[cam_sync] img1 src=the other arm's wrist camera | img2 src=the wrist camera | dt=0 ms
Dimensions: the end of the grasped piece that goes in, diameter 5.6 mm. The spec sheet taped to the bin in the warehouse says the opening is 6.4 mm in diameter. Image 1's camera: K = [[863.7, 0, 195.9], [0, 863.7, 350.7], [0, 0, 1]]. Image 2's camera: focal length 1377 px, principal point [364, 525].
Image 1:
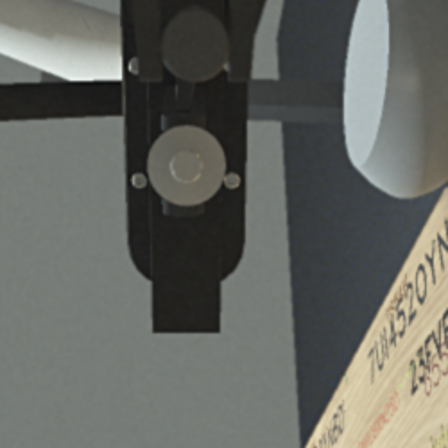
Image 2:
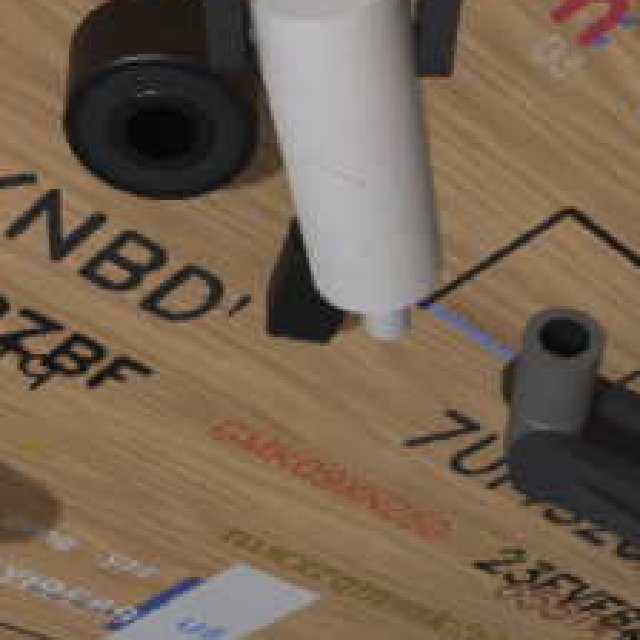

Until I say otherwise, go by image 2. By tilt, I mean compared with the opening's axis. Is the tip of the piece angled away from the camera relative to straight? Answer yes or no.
yes
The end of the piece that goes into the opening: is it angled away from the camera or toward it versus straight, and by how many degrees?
Away from the camera, 2°
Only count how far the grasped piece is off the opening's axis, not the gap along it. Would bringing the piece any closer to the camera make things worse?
Yes
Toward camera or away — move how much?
5.1 mm away from the camera.
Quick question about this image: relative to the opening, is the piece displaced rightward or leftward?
It's displaced leftward.
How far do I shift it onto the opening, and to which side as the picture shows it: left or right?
21.2 mm to the right
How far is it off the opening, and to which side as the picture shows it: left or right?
21.2 mm to the left
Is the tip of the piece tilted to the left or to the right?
The tip is tilted to the right.
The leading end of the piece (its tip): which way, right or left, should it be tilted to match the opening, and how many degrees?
Left, 9°
